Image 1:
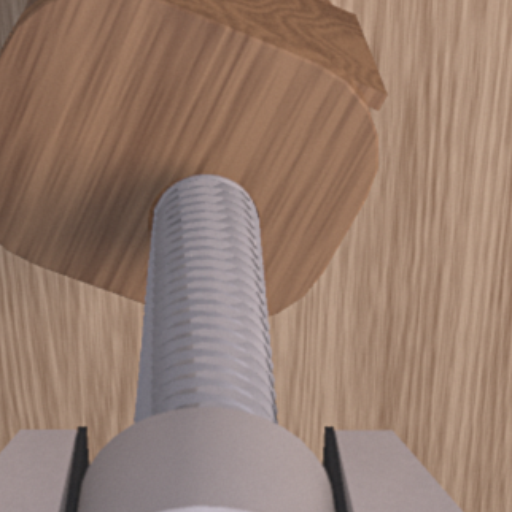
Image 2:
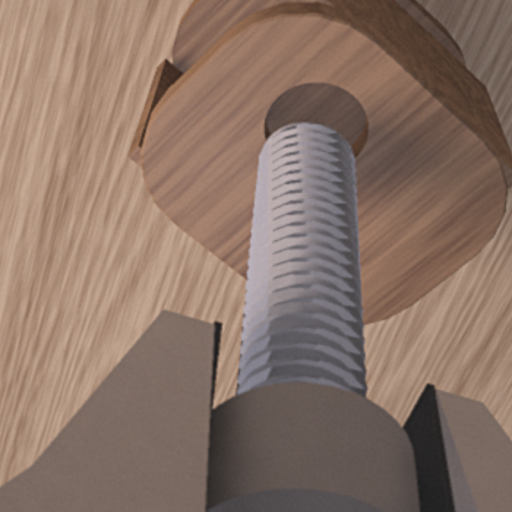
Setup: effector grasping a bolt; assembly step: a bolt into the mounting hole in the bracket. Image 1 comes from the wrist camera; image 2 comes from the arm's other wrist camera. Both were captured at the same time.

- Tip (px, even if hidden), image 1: (205, 218)
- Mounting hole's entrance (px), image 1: (203, 223)
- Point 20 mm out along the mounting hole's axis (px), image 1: (203, 297)
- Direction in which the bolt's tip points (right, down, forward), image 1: [0.02, -0.39, 0.92]
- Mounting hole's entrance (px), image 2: (316, 129)
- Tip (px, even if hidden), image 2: (306, 160)
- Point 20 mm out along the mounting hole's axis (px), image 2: (317, 194)
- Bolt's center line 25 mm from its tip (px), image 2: (304, 257)
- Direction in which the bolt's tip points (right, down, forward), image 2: [0.03, -0.47, 0.88]
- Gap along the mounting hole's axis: 5 mm
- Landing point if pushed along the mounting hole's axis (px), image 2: (306, 146)
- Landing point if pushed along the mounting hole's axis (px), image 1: (205, 203)
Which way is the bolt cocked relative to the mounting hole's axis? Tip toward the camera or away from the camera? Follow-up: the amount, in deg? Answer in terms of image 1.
Away, 3 deg
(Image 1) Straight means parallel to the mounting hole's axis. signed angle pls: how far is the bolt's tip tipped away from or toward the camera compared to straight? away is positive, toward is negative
+3°
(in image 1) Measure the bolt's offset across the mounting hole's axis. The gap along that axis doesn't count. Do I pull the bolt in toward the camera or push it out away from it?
Push it out away from the camera, 4 mm.
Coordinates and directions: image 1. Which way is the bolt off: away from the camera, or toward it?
toward
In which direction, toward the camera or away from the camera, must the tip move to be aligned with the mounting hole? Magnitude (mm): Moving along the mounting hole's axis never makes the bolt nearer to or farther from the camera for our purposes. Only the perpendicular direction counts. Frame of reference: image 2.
Toward, 3 mm
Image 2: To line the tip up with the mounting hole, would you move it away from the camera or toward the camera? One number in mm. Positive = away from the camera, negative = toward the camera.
-3
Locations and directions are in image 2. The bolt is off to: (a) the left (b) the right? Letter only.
a
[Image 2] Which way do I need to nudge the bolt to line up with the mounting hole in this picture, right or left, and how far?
Right, 2 mm
